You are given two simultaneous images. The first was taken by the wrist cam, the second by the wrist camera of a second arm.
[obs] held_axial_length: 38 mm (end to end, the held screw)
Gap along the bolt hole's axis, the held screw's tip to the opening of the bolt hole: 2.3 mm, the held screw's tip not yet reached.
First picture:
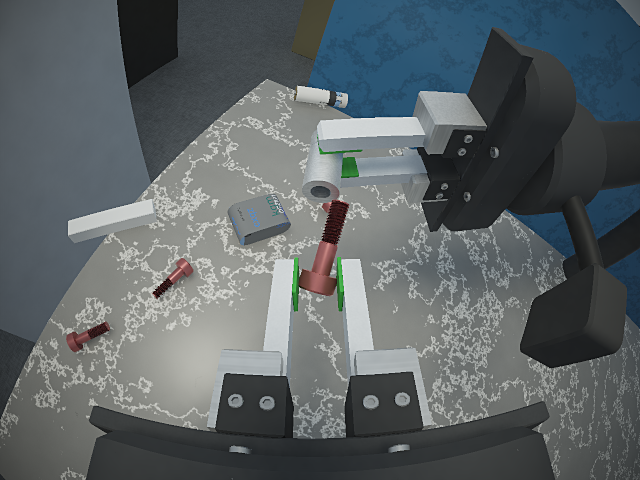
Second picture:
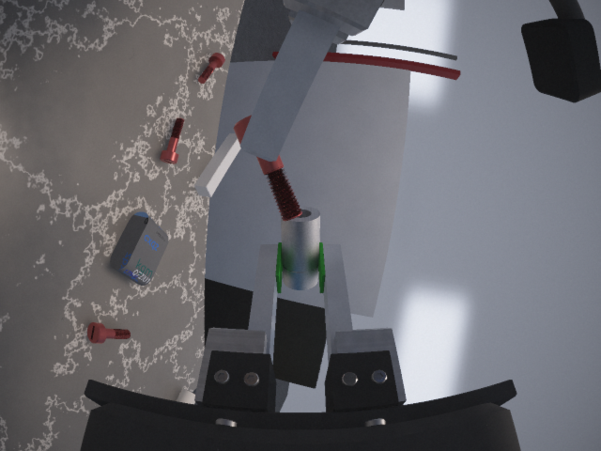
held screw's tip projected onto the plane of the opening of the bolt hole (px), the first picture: [341, 197]
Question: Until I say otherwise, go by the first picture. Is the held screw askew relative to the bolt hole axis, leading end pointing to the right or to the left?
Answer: right
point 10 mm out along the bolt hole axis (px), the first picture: [317, 212]
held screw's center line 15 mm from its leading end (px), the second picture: [277, 178]
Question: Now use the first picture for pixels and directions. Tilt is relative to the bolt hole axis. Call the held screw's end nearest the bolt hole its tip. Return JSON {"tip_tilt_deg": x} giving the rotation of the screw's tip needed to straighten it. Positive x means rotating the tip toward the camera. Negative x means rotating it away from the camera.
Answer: {"tip_tilt_deg": -22.3}
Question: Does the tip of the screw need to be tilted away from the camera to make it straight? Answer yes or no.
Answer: yes
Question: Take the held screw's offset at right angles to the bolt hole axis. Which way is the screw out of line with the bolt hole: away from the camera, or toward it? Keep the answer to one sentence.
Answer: It is out of line away from the camera.
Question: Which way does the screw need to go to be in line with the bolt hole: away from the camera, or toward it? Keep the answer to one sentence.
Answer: It needs to go toward the camera.
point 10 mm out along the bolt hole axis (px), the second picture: [300, 189]
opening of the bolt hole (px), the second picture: [300, 213]
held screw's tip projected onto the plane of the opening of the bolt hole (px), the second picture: [292, 222]
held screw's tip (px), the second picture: [292, 216]
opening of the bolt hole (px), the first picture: [320, 192]
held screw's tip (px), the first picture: [340, 202]
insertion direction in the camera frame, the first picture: [0.11, -0.88, 0.45]
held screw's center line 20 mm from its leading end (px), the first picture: [327, 248]
